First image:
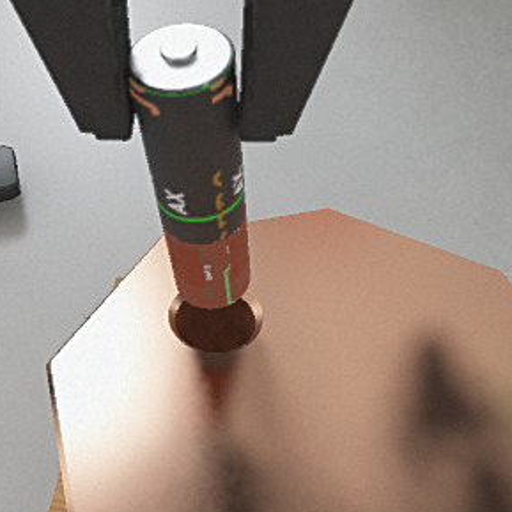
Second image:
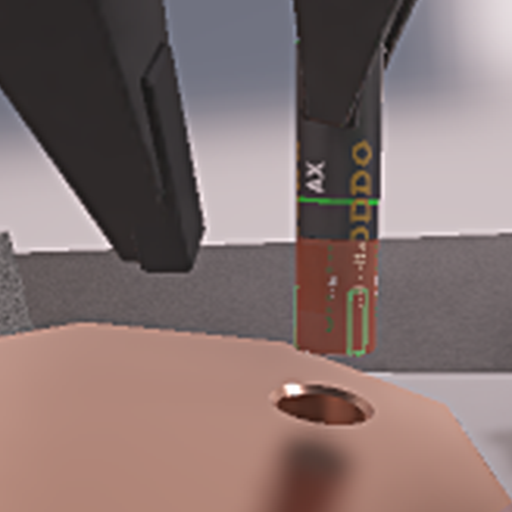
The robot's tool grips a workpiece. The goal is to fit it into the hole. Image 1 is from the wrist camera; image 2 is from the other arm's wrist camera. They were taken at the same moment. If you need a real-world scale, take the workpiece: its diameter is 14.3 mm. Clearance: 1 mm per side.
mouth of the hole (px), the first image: (215, 315)
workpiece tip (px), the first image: (212, 278)
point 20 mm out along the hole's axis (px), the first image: (219, 243)
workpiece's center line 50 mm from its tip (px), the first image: (179, 54)
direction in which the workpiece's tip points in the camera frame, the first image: [0.10, 0.57, 0.82]
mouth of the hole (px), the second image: (322, 403)
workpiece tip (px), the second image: (334, 349)
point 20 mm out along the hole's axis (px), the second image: (338, 296)
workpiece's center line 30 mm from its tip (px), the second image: (338, 172)
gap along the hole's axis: 10 mm
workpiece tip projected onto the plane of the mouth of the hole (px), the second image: (326, 402)
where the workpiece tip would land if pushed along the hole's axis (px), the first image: (211, 313)

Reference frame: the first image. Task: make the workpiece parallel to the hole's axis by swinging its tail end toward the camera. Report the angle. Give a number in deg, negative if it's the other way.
-8

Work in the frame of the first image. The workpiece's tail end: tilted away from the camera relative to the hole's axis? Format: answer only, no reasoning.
no

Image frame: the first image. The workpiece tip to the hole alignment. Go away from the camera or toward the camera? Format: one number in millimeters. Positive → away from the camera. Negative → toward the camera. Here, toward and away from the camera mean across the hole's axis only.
-1

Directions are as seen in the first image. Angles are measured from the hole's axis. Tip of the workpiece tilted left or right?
Right

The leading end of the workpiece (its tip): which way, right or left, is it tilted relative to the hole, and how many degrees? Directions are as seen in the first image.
Right, 6°

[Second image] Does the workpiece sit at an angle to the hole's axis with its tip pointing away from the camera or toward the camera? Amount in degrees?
toward, 7°

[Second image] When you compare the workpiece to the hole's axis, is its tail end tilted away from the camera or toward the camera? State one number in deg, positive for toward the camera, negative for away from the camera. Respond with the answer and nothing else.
-7

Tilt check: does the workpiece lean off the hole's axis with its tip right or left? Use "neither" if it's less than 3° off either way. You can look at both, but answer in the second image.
right
